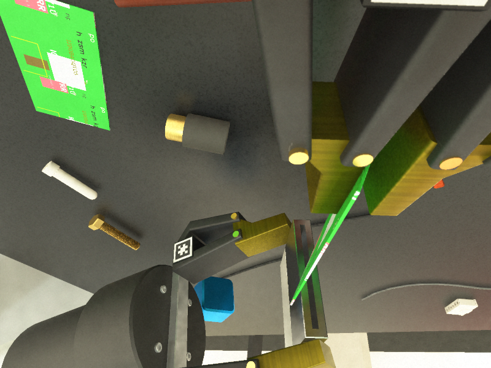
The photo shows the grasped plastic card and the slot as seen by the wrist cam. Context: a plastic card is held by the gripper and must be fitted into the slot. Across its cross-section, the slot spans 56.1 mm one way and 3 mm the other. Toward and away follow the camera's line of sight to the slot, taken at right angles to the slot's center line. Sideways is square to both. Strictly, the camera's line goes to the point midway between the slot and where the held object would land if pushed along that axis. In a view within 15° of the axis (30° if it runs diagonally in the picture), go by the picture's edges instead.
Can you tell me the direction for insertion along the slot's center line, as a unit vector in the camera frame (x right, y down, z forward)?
[-0.03, 0.65, 0.76]
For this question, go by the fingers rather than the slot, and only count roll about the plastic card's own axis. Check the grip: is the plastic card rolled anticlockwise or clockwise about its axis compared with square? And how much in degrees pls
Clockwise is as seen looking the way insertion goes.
Clockwise, 27°
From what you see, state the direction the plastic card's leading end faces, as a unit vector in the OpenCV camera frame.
[-0.07, 0.64, 0.76]
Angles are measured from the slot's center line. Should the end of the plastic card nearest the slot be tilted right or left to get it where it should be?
right
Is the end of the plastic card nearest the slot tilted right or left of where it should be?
left
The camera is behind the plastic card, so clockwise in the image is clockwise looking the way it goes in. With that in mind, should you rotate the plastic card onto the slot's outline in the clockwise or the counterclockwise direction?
Rotate it in the counterclockwise direction.
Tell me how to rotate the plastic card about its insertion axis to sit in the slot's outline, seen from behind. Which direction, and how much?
Counterclockwise, 27 degrees
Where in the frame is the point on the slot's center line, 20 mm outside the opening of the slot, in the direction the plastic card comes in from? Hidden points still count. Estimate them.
[316, 252]
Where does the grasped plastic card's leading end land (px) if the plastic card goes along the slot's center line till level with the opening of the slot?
[309, 261]
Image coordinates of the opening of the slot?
[308, 270]
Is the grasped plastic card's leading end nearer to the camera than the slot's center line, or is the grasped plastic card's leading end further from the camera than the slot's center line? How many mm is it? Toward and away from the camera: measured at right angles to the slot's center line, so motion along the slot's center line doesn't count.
Further, 5 mm
